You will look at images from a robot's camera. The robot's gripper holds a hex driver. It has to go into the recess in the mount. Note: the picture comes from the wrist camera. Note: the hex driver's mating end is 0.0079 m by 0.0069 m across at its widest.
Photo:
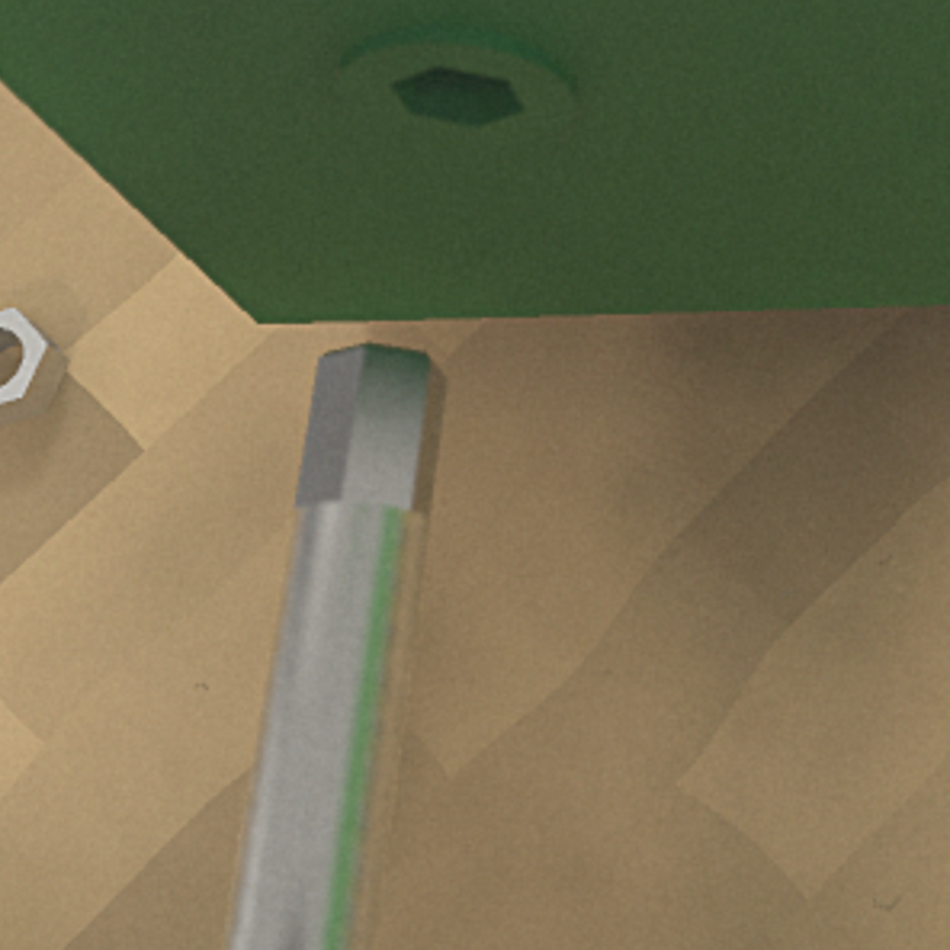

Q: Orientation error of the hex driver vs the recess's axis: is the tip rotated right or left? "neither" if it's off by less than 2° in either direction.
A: neither
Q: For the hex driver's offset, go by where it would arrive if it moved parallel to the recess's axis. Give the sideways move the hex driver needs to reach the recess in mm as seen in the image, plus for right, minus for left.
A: +2 mm
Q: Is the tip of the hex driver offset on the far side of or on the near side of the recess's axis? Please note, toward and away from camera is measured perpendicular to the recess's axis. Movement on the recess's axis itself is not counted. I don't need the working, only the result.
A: far side
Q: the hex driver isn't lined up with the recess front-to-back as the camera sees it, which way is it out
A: back, away from the camera
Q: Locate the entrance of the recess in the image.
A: (458, 97)
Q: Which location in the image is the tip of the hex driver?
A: (385, 361)
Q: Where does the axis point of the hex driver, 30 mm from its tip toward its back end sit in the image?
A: (310, 873)
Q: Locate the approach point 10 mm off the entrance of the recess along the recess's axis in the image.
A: (441, 241)
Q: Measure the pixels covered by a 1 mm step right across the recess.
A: 16.3
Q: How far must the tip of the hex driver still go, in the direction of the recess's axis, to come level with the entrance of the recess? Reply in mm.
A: 17 mm
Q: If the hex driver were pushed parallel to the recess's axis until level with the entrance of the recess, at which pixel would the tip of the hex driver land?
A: (415, 121)
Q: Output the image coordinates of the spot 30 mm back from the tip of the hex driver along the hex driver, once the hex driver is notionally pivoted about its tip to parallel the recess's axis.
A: (320, 872)
